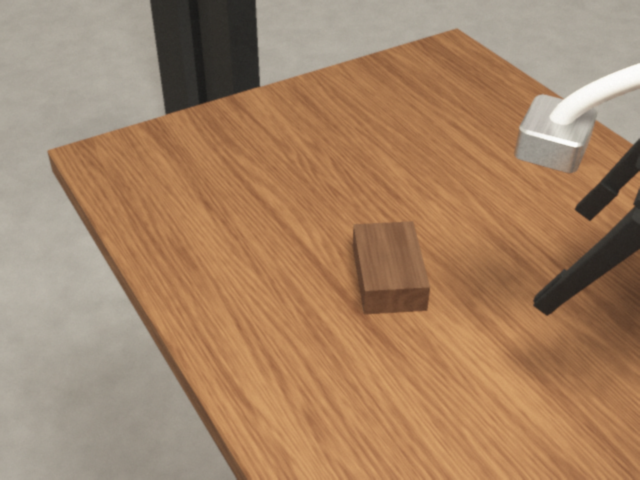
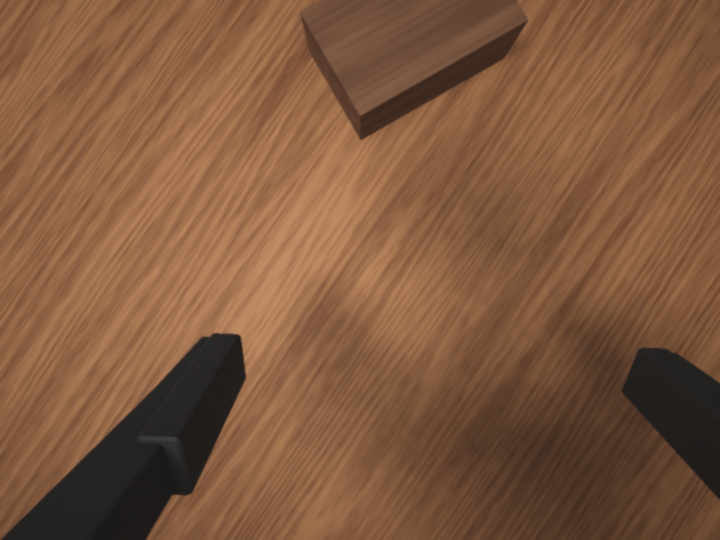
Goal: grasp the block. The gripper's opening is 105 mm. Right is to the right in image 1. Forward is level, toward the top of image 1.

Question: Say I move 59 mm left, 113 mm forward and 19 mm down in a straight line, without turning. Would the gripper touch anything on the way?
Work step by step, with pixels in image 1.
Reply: Path of the gripper's tip: (564, 256) to (462, 183)
Height above the table: 78 mm to 59 mm
Nothing is in the way.
Answer: No
